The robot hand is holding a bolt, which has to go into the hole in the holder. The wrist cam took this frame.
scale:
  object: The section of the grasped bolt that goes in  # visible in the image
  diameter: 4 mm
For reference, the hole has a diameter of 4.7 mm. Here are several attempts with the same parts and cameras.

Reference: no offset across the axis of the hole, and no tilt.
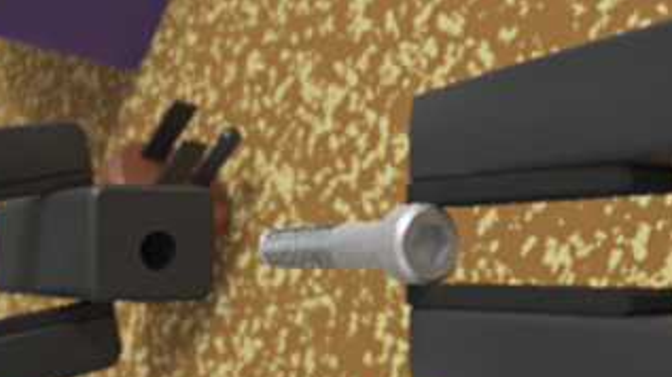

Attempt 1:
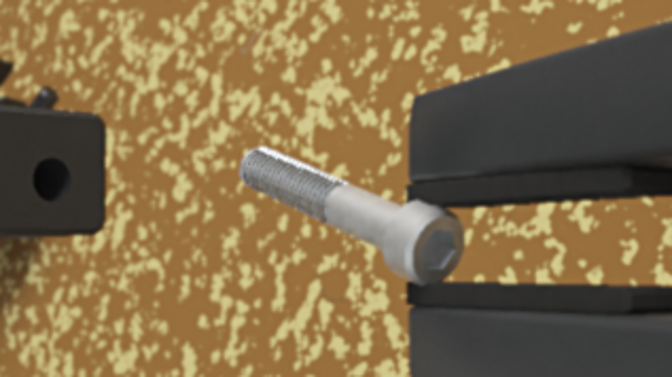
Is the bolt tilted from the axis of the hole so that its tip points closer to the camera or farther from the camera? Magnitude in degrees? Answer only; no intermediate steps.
Farther, 6.4°
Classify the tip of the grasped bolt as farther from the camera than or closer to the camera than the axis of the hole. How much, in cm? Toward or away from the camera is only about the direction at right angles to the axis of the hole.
Farther, 0.59 cm
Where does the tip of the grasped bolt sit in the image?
[256, 167]
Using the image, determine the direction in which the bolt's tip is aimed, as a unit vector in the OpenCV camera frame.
[-0.61, -0.31, 0.73]
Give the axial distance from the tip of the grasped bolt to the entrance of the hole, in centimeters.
2.75 cm

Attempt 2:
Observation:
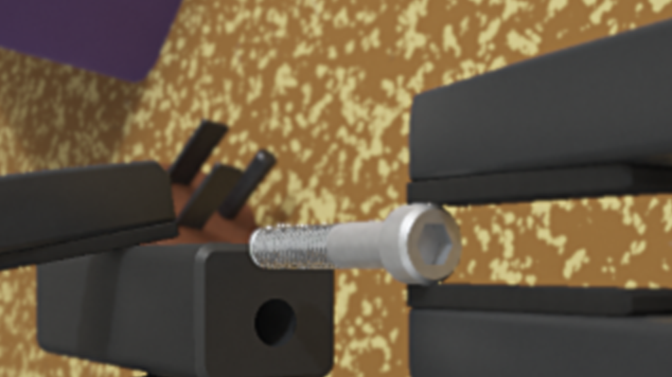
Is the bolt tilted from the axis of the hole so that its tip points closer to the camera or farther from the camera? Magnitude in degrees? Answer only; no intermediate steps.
Closer, 0.6°
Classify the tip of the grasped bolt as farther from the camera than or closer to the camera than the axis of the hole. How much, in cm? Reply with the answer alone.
Closer, 0.30 cm
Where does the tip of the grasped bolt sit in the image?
[267, 247]
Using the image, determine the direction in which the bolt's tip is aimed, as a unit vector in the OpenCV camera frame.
[-0.57, 0.00, 0.82]
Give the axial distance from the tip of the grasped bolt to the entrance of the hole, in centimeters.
0.32 cm

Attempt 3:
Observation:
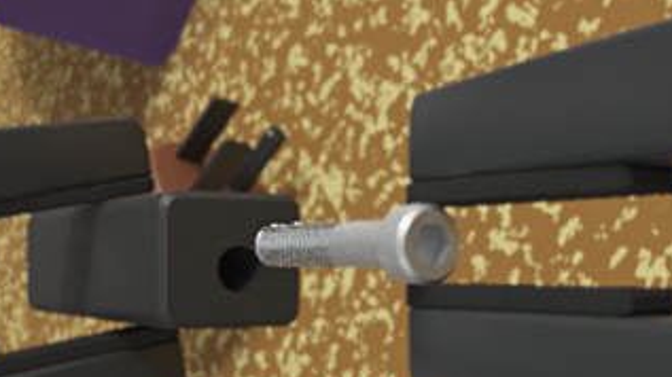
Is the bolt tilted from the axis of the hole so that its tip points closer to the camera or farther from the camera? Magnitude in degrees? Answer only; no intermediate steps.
Closer, 1.2°
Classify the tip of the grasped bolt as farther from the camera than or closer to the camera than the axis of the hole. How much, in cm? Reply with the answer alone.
Closer, 0.01 cm
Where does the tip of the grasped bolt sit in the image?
[273, 245]
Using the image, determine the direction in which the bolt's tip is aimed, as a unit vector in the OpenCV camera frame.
[-0.54, -0.01, 0.84]
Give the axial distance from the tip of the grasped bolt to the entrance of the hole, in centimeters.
0.76 cm

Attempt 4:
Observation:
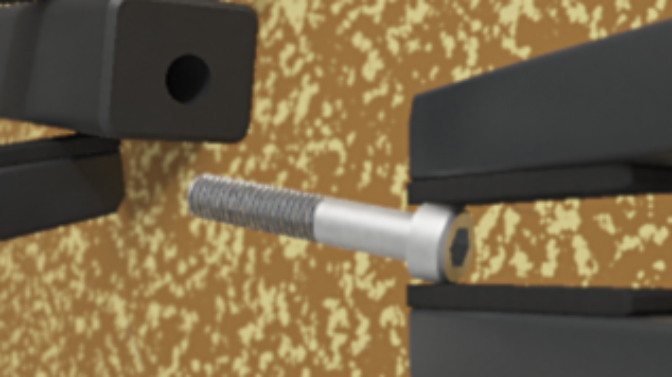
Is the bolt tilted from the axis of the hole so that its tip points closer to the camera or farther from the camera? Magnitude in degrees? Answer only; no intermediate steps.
Closer, 26.0°
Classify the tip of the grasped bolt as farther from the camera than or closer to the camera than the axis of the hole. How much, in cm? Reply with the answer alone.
Closer, 0.08 cm
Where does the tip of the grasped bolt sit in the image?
[200, 196]
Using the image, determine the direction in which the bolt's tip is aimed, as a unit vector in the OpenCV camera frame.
[-0.85, -0.19, 0.49]
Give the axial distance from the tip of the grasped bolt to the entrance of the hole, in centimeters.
0.77 cm

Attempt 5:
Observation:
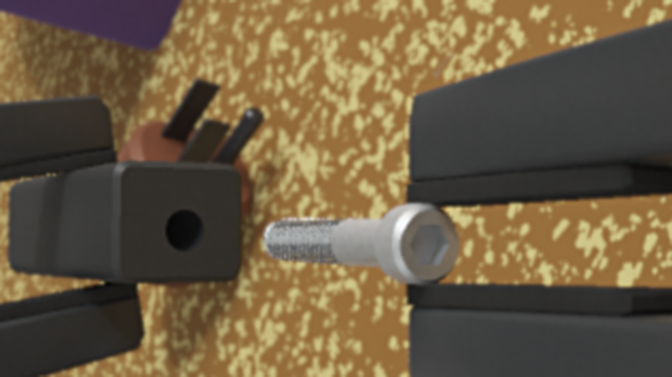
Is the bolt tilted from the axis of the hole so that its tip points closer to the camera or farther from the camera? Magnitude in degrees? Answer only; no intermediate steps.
Farther, 0.8°
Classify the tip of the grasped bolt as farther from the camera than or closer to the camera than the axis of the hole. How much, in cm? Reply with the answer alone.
Farther, 0.01 cm
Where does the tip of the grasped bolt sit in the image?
[282, 240]
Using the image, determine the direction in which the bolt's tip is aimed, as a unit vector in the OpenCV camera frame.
[-0.50, -0.03, 0.86]
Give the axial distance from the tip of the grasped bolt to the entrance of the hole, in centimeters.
2.37 cm
